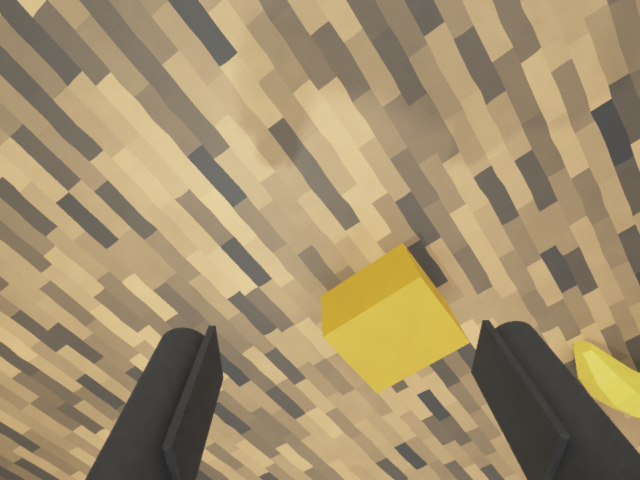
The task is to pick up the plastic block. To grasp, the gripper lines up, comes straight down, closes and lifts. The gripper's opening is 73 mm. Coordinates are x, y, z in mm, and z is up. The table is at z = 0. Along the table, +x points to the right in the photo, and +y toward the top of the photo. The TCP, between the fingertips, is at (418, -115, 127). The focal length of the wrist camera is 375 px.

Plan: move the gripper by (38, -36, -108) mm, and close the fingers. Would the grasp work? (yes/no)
no

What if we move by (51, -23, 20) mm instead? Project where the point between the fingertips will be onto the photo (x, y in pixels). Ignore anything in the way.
(545, 463)

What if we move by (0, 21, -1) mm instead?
(351, 282)

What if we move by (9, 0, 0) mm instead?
(378, 348)

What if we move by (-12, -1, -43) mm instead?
(306, 275)

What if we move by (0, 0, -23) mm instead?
(342, 302)
